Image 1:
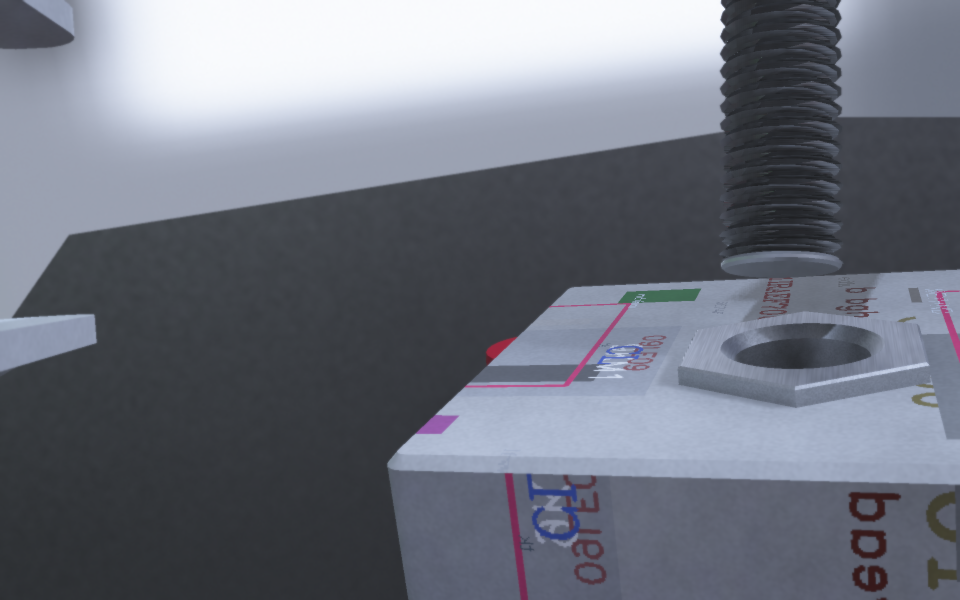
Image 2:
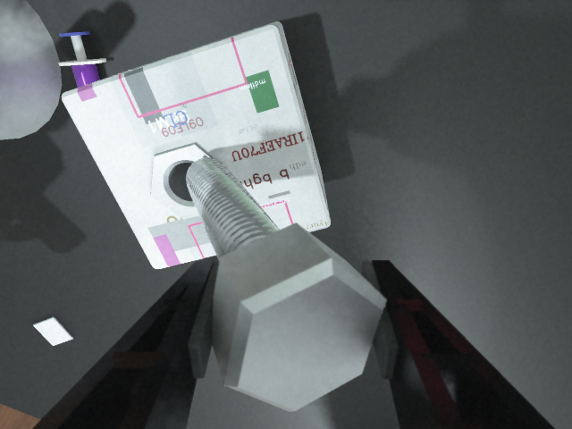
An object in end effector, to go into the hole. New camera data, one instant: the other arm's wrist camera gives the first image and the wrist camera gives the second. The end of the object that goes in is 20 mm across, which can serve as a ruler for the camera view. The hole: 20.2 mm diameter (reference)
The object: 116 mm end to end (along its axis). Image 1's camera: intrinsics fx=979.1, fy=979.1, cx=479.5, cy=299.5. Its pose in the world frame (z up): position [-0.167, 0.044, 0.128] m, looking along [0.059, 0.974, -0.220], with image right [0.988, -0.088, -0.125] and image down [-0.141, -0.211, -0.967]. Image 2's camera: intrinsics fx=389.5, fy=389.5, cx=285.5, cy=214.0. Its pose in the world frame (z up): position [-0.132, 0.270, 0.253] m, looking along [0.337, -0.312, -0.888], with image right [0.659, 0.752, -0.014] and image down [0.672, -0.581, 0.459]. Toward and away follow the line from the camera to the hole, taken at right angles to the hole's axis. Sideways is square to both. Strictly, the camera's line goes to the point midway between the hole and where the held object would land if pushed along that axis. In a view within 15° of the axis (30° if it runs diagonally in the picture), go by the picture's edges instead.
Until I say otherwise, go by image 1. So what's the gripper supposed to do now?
Swing the object's back end 3° to the left and 22° toward the viewer, pivoting on its tip. Move the object 2 mm to the right and 13 mm toward the viewer. Then slide it straight in.
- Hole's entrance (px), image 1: (800, 344)
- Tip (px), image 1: (780, 269)
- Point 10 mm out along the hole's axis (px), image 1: (797, 281)
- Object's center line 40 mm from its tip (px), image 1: (779, 38)
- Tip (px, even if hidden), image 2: (207, 178)
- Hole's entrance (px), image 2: (188, 184)
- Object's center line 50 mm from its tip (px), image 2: (233, 219)
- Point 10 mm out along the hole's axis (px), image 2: (183, 192)
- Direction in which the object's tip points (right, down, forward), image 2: [-0.35, -0.36, 0.87]
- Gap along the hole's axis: 9 mm
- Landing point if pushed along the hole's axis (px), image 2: (211, 170)
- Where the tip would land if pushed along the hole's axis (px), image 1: (783, 322)
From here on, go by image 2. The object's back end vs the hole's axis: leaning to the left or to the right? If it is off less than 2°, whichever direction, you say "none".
Right
